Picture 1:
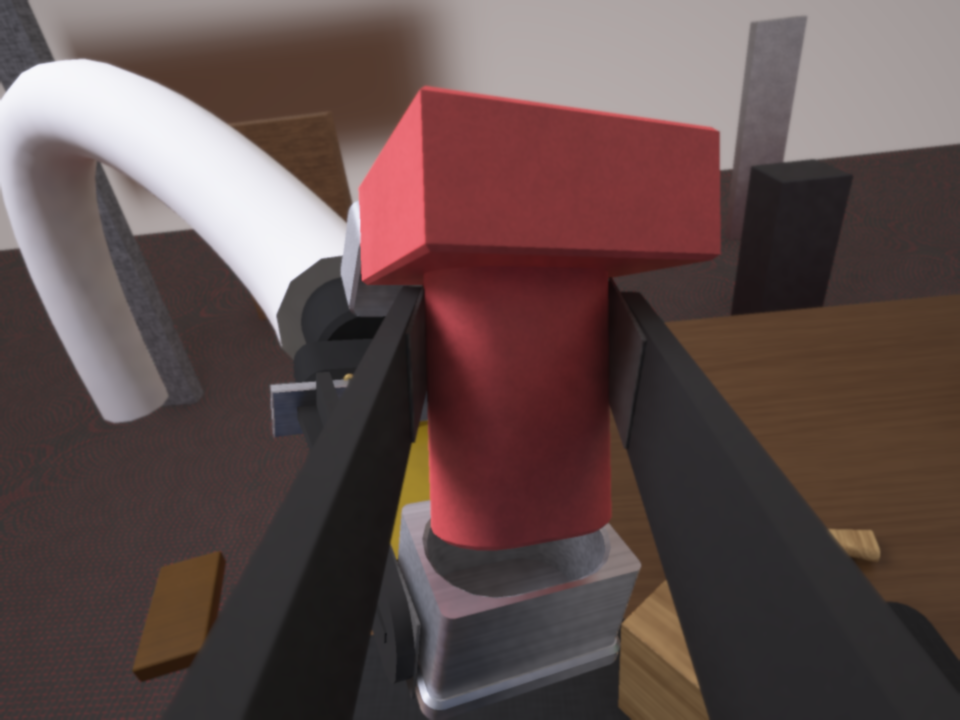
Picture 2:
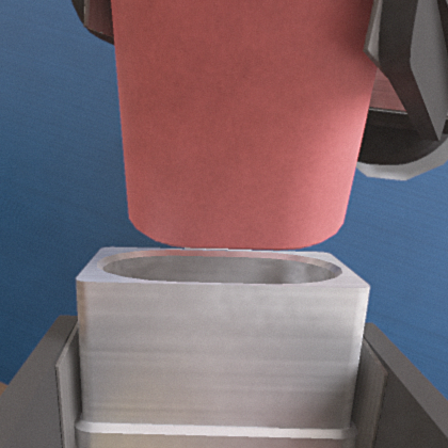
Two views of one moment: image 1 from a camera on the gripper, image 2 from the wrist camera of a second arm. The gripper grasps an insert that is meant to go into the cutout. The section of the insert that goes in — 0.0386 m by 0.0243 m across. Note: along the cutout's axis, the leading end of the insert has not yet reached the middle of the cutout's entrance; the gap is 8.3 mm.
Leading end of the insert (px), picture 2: (234, 214)
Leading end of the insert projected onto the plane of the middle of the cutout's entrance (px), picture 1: (516, 553)
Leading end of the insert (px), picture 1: (522, 524)
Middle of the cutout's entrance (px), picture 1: (518, 536)
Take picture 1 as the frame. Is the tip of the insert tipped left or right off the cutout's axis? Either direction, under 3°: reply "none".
Right
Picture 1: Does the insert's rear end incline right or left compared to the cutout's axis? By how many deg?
Left, 13°
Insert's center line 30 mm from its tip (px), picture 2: (246, 29)
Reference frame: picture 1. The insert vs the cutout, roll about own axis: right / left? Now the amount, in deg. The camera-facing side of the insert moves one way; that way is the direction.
Left, 2°
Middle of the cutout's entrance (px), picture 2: (218, 264)
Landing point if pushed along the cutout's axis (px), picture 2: (232, 260)
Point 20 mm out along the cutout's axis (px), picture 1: (533, 464)
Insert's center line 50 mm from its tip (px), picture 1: (517, 284)
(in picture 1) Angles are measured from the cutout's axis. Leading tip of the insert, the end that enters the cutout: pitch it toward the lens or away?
Away
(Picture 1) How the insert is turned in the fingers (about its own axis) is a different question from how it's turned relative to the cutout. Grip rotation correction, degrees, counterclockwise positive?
-23°
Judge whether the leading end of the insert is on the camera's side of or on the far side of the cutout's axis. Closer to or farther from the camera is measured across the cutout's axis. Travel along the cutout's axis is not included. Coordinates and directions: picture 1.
Camera's side
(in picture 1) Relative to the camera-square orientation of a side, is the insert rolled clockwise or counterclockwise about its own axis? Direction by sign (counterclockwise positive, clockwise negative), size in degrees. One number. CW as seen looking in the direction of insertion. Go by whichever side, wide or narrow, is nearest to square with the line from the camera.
25
